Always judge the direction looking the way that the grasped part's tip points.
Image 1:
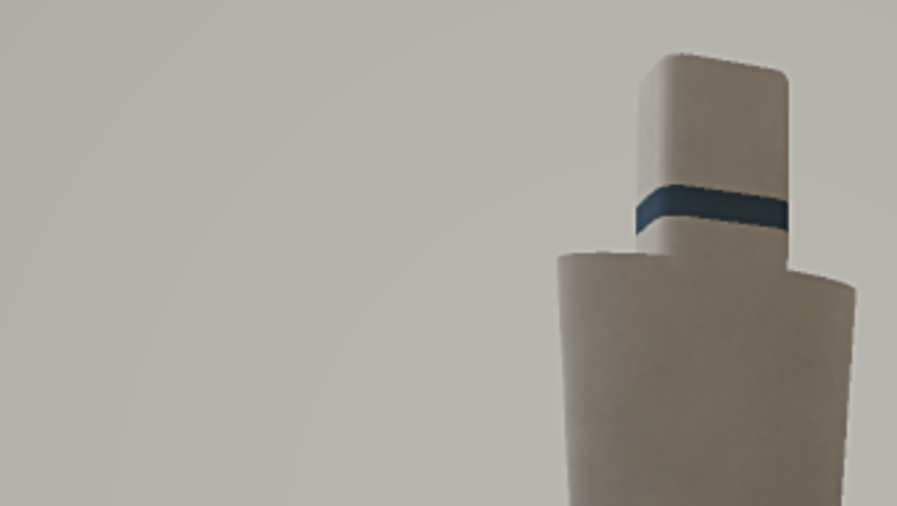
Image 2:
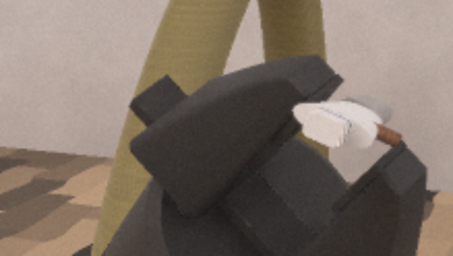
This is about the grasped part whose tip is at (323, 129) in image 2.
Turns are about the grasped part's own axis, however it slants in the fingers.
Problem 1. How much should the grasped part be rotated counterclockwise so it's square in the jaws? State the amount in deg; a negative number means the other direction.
22.5
